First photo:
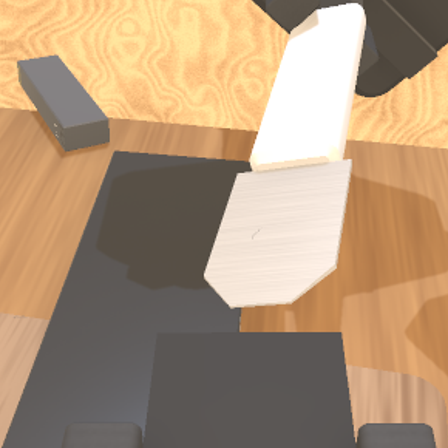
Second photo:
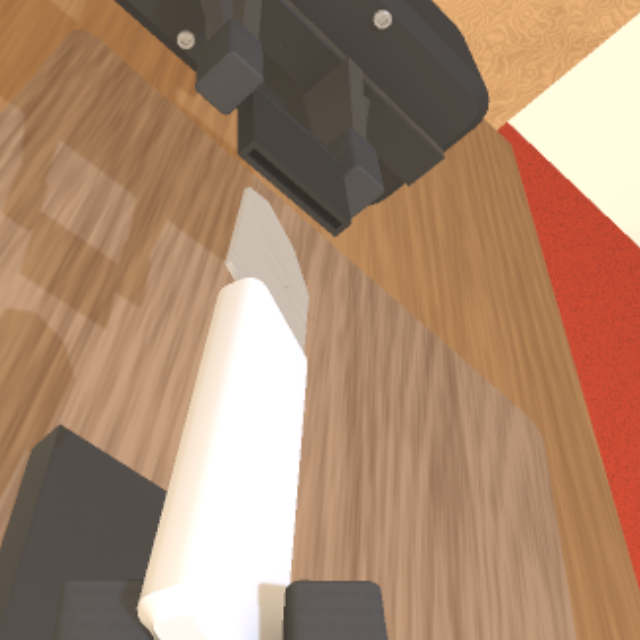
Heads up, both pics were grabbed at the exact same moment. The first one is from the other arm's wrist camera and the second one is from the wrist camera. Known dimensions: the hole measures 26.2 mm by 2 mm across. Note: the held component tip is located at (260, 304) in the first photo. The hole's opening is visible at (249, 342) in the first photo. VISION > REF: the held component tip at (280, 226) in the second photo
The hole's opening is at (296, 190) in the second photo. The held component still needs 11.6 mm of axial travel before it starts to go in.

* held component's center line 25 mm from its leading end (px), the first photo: (283, 211)
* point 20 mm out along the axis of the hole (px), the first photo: (249, 257)
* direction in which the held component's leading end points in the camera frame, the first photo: [-0.17, 0.61, -0.78]
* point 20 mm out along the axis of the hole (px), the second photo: (301, 246)
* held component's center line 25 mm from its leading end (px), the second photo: (270, 285)
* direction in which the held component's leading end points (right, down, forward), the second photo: [0.10, -0.44, 0.89]
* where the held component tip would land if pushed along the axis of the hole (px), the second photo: (278, 194)
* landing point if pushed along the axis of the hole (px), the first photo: (261, 356)

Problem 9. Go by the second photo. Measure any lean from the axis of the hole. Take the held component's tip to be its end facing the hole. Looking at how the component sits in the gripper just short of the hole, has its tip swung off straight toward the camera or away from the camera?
Its tip has swung 10° away from the camera.

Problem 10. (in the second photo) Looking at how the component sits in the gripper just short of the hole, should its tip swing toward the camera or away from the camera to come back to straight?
Its tip should swing 10° toward the camera.

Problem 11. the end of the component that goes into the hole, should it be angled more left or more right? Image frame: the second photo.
left

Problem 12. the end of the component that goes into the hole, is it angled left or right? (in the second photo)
right

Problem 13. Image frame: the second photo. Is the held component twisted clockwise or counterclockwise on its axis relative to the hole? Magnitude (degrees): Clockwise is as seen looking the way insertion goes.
18° clockwise

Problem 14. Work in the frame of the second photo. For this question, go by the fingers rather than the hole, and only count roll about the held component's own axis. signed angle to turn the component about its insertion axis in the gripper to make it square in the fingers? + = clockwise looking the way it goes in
+28°

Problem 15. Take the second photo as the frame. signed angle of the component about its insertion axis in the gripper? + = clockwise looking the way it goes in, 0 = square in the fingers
-28°

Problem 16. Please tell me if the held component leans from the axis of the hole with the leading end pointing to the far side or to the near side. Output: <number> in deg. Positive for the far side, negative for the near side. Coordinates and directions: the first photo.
2

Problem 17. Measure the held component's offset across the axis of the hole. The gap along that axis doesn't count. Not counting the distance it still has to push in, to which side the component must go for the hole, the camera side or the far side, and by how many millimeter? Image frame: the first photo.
To the camera side, 3.4 mm.

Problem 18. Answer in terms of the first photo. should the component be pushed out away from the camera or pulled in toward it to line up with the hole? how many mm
pulled in toward the camera, 3.4 mm

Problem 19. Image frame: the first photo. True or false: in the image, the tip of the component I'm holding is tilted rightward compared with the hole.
False

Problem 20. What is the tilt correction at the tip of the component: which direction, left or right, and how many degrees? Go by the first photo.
Right, 11°

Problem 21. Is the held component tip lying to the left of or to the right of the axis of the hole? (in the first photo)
right

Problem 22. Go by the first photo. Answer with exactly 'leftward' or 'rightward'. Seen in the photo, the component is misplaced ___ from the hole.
rightward
